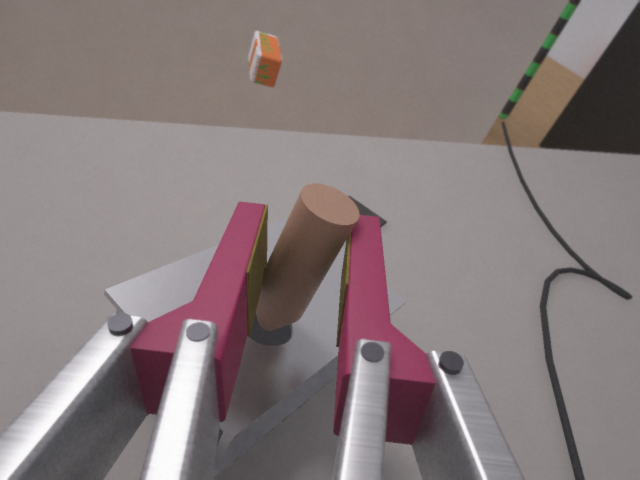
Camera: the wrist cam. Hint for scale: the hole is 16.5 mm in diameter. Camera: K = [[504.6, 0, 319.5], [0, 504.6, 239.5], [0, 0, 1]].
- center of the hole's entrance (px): [267, 323]
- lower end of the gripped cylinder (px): [267, 322]
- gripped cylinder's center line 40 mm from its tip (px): [317, 227]
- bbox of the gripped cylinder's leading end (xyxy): [258, 315, 277, 330]
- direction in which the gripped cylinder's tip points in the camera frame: [-0.39, 0.72, 0.58]
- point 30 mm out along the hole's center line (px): [298, 253]
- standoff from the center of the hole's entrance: 0 mm
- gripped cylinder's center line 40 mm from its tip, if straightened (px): [310, 224]
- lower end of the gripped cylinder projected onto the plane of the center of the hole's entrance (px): [267, 323]
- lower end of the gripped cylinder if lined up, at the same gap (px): [268, 322]

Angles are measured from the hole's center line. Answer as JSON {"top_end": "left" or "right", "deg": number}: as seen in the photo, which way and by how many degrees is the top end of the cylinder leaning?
{"top_end": "right", "deg": 3}
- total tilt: 3 deg
